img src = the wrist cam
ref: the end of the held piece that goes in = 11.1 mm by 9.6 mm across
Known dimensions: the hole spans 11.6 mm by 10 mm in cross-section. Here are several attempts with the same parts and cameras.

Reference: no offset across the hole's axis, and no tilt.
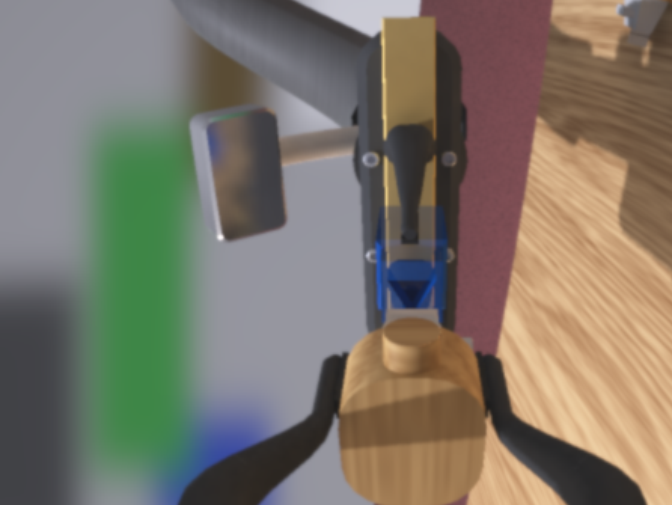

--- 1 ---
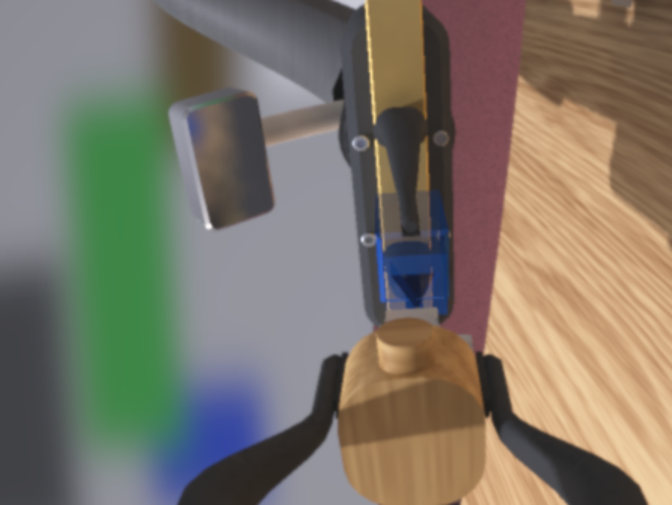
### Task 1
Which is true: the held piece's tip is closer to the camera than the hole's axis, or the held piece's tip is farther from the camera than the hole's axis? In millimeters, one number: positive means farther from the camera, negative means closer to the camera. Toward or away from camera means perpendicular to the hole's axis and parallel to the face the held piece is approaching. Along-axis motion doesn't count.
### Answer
1.5
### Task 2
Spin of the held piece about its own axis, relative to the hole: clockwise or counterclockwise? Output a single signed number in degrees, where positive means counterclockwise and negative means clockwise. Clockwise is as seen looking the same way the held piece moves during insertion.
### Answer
1
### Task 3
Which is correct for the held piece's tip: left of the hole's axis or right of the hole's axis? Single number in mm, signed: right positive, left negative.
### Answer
-1.6
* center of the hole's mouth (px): (416, 286)
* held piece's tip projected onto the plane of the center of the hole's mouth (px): (409, 292)

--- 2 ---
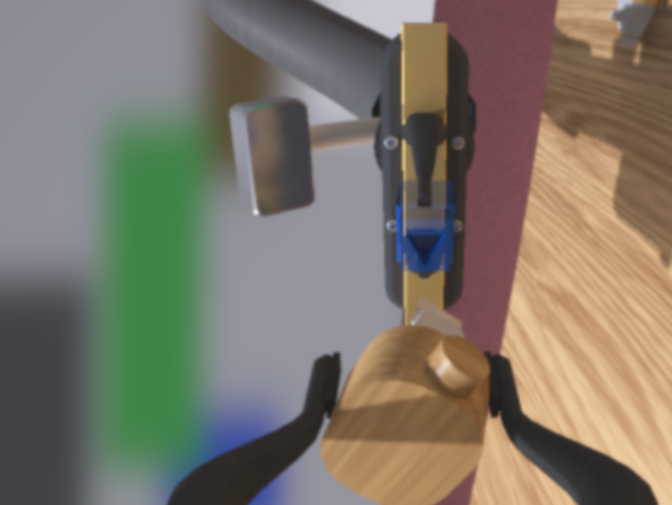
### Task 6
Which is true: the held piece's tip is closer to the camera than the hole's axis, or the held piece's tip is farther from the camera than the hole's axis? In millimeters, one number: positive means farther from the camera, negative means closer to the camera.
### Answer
-3.6
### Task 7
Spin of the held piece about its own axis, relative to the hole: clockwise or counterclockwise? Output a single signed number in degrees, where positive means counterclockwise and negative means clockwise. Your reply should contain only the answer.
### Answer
-31
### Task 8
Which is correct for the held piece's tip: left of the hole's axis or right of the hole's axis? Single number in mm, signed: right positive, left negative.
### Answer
1.8
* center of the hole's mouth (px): (425, 245)
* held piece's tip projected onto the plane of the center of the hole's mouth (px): (431, 234)

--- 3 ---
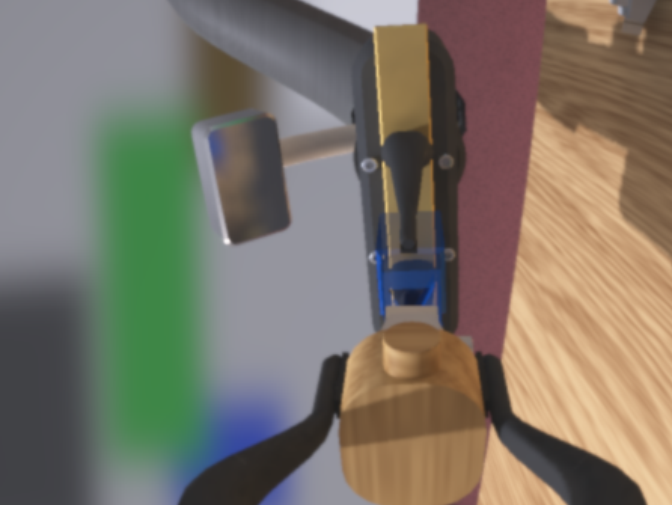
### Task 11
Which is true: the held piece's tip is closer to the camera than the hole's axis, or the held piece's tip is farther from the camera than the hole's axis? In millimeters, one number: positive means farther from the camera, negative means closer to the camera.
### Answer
-5.7
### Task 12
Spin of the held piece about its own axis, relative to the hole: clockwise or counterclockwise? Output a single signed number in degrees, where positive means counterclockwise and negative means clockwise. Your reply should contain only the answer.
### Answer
-2
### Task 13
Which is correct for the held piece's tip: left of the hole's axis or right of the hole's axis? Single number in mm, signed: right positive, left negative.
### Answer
0.0
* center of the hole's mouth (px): (411, 300)
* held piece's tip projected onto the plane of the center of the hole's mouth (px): (411, 280)

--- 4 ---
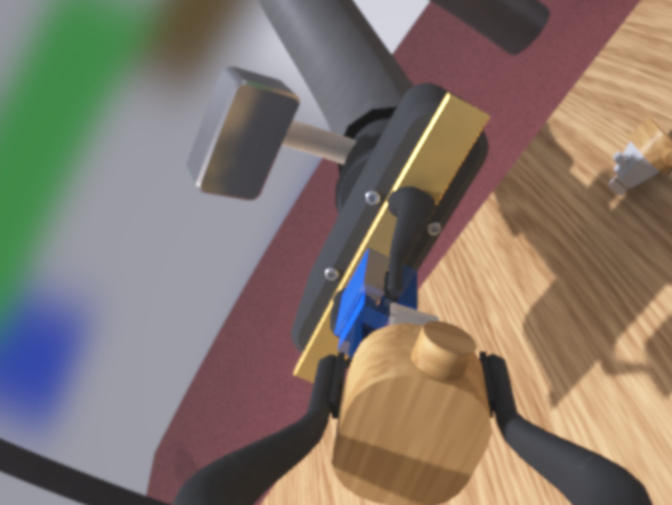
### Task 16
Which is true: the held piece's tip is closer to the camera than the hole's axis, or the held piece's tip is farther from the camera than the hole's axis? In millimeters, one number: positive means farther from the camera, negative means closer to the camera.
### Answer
-22.9
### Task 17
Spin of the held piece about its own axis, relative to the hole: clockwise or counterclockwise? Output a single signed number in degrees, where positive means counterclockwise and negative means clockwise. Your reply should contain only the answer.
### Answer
10
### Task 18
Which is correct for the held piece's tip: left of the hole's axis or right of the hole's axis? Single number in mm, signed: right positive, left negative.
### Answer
8.7
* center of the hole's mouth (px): (373, 339)
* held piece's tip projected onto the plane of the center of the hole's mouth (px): (410, 266)
